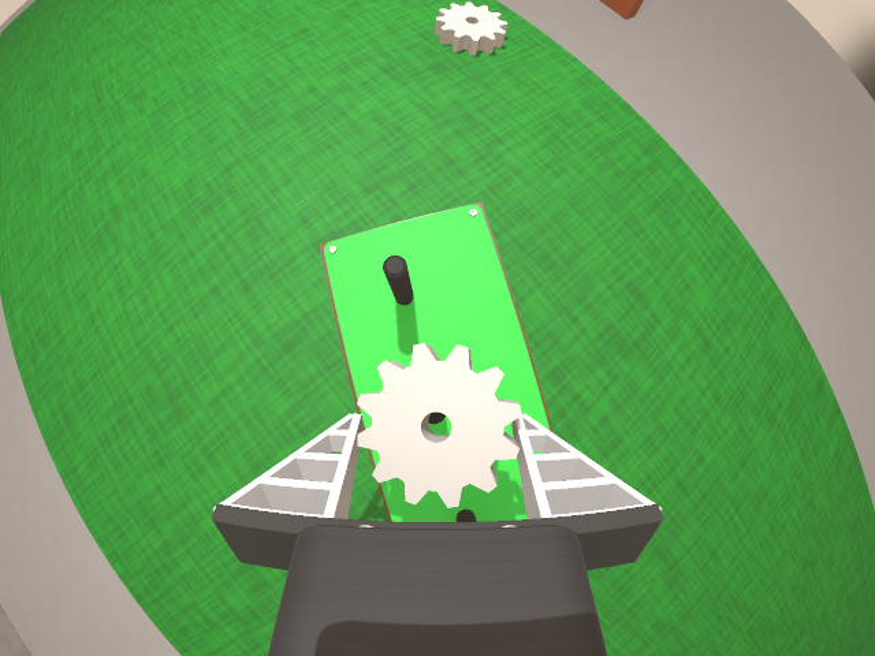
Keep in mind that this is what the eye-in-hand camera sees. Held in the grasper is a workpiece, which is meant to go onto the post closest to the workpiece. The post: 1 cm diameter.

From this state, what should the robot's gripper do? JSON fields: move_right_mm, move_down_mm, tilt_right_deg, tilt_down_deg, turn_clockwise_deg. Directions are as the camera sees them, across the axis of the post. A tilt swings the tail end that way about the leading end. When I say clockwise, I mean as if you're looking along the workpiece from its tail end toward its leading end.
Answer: {"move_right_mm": -3.2, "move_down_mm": -3.7, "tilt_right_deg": 8, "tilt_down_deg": -3, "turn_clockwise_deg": 0}
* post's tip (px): (433, 411)
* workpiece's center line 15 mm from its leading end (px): (436, 427)
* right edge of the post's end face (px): (442, 411)
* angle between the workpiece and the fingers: 35.7 degrees
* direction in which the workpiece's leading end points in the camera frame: [0.13, 0.12, 0.98]
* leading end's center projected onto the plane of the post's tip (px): (441, 421)
